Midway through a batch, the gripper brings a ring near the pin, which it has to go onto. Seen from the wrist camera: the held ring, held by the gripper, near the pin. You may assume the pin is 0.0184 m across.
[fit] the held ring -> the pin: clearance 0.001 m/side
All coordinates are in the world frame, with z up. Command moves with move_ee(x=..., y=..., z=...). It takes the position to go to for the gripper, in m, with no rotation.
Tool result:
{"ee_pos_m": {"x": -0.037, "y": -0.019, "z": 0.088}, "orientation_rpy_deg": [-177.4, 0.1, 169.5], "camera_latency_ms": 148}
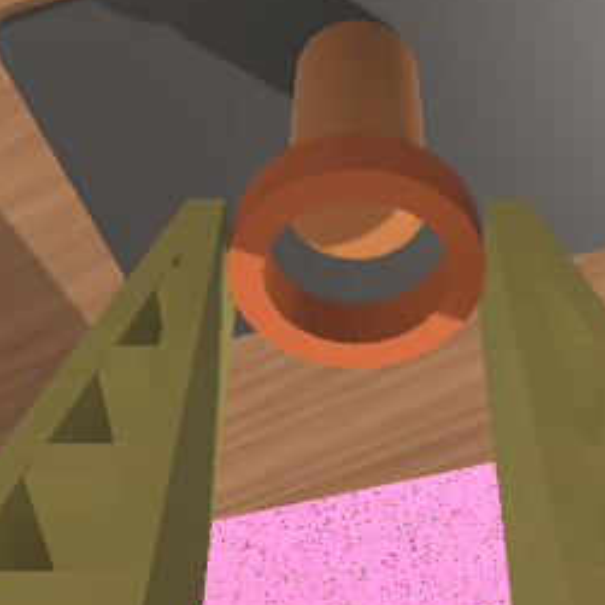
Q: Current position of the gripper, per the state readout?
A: {"x": -0.037, "y": -0.019, "z": 0.088}
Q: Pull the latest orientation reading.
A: [-177.4, 0.1, 169.5]
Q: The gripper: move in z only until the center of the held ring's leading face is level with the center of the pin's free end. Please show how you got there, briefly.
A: Now at {"x": -0.037, "y": -0.019, "z": 0.088}
Move by {"x": 0.000, "y": 0.000, "z": -0.011}
x: -0.037 + 0.000 = -0.037
y: -0.019 + 0.000 = -0.019
z: 0.088 - 0.011 = 0.077
Final answer: move_ee(x=-0.037, y=-0.019, z=0.077)
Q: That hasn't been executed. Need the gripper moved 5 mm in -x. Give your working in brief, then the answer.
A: Now at {"x": -0.037, "y": -0.019, "z": 0.088}
Move by {"x": -0.005, "y": 0.000, "z": 0.000}
x: -0.037 - 0.005 = -0.042
y: -0.019 + 0.000 = -0.019
z: 0.088 + 0.000 = 0.088
Final answer: move_ee(x=-0.042, y=-0.019, z=0.088)
